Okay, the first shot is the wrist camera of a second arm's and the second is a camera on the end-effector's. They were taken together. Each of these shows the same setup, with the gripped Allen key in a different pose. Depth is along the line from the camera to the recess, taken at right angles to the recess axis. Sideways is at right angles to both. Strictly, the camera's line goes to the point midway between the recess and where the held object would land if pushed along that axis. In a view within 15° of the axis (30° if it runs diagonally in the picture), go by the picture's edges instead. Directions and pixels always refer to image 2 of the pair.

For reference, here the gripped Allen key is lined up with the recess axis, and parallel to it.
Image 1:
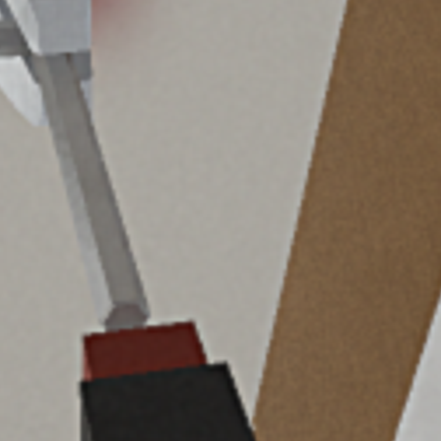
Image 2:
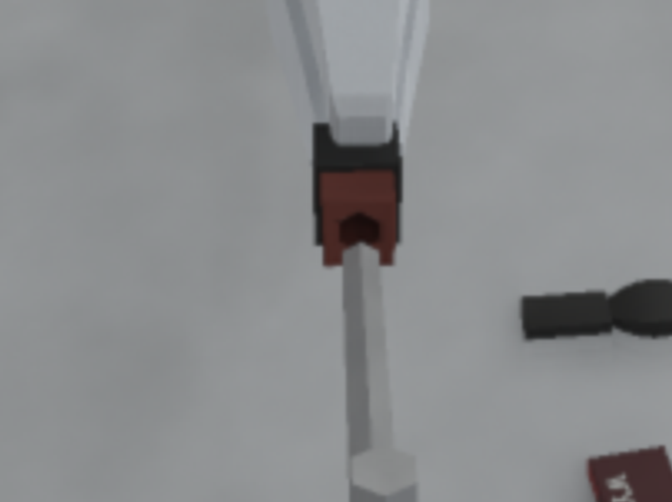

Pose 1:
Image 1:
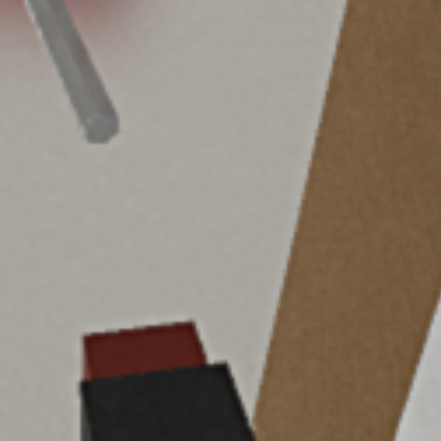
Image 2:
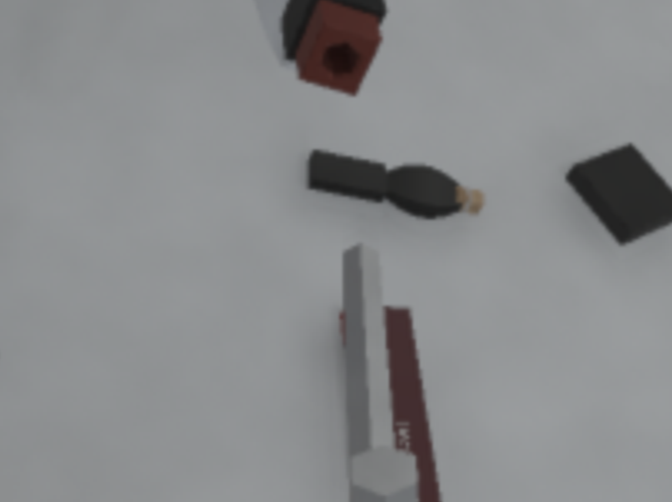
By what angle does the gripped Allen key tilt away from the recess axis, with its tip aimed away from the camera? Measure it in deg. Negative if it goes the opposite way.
9
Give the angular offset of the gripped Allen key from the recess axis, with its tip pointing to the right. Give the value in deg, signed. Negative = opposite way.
3
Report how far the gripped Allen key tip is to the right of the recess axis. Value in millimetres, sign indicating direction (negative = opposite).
-2
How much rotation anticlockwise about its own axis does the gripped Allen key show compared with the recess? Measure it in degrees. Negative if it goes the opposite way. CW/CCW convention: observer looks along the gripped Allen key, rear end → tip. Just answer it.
22
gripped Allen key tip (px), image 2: (360, 259)
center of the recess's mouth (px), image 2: (340, 61)
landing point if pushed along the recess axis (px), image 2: (331, 80)

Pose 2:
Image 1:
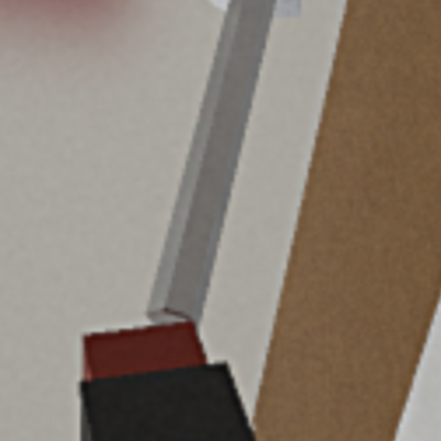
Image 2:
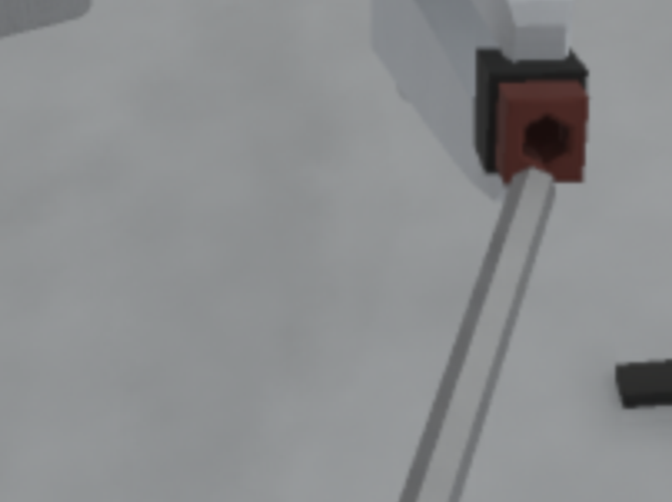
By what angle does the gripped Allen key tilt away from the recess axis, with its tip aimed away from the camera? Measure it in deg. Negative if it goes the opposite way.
-12
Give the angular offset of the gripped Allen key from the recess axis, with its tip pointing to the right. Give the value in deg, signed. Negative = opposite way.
30
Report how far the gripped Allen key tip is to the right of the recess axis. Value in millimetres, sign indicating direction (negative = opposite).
-4
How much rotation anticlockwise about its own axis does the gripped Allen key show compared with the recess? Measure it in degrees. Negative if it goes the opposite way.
12
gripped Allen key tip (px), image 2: (535, 182)
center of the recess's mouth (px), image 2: (546, 142)
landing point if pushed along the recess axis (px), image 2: (531, 174)

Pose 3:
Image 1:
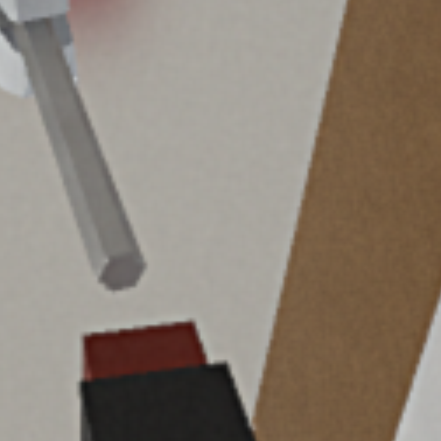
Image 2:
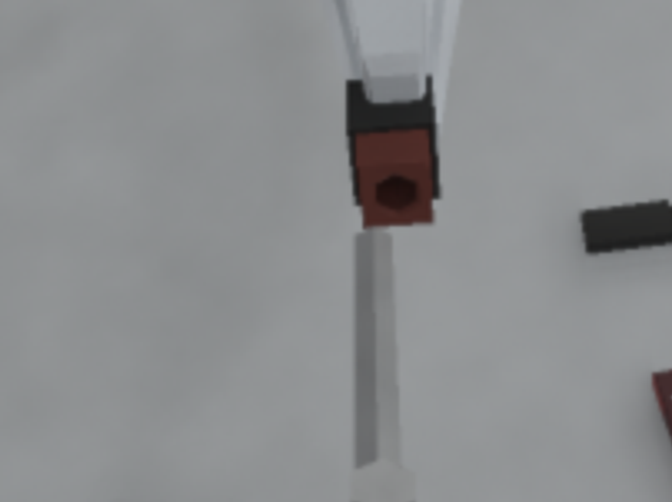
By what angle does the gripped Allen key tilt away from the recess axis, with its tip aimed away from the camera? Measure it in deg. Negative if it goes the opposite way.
2
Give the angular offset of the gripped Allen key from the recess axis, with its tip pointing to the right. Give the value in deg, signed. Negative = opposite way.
0
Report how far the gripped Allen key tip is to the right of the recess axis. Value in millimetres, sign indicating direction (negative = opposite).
-4
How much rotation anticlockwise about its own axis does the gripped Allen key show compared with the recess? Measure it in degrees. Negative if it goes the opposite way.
-5
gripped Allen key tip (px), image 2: (373, 242)
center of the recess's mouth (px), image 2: (396, 195)
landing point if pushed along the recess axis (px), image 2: (372, 198)

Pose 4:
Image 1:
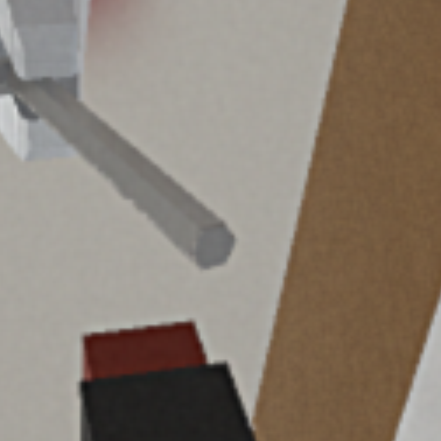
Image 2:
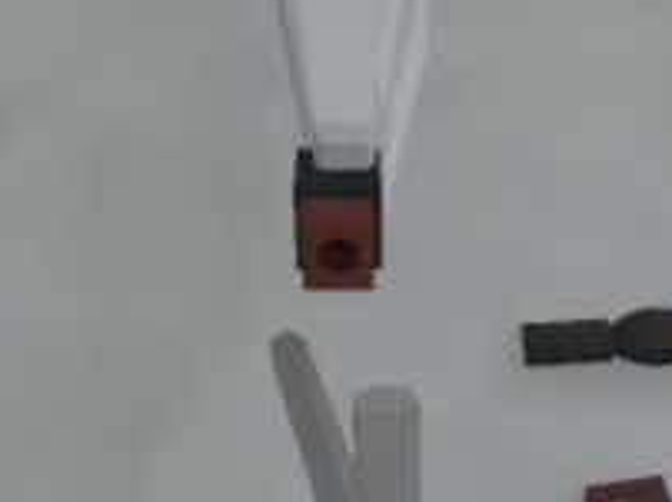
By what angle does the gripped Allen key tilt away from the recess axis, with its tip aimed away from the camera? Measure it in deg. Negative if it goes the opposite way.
13
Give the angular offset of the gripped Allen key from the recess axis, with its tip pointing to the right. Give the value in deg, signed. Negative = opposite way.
-10
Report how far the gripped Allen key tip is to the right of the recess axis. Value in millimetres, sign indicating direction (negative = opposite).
-7
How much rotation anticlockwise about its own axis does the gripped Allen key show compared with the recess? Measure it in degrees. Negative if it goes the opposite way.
0
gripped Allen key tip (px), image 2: (286, 347)
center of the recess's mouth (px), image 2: (337, 258)
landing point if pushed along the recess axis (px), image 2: (289, 315)

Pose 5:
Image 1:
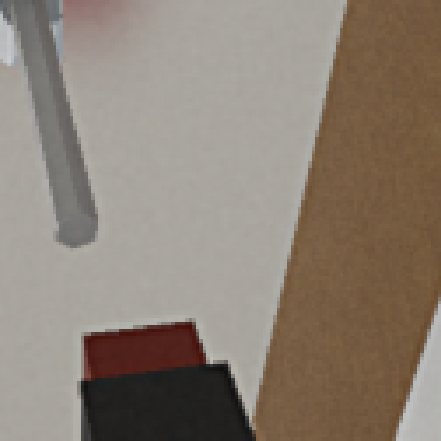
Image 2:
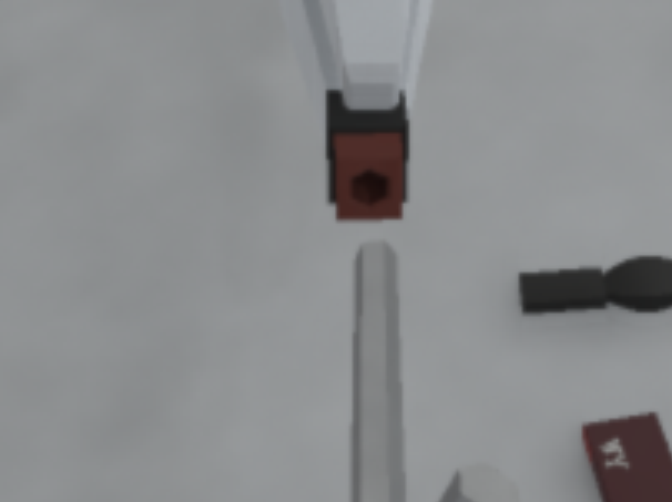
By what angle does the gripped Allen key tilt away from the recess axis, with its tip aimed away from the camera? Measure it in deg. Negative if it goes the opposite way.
-1
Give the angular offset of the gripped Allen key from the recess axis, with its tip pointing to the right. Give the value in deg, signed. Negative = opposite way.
2
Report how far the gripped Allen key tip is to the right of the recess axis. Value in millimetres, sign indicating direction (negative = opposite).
0
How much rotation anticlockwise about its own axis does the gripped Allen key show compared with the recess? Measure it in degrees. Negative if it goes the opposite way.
-21
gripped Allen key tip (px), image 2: (375, 255)
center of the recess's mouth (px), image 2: (369, 190)
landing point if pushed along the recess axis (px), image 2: (369, 173)
